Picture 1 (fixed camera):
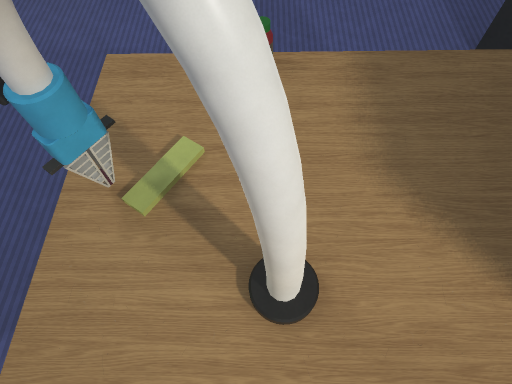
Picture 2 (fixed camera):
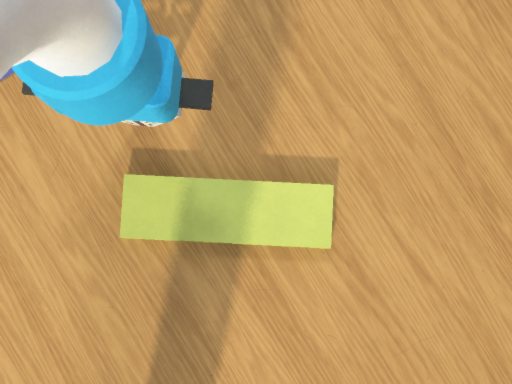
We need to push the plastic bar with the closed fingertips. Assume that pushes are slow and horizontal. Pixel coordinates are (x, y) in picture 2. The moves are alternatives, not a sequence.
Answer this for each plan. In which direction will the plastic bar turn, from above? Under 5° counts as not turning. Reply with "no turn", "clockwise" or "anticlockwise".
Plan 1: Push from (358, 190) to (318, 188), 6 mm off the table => no turn
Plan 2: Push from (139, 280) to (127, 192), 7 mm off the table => clockwise
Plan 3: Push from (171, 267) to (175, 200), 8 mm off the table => clockwise
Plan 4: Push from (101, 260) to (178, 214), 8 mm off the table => clockwise
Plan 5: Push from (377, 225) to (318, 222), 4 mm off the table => no turn
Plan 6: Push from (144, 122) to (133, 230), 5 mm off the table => anticlockwise
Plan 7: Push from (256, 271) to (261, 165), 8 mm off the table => anticlockwise
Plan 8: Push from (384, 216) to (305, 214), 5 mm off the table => no turn
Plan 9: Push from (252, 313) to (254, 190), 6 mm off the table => anticlockwise
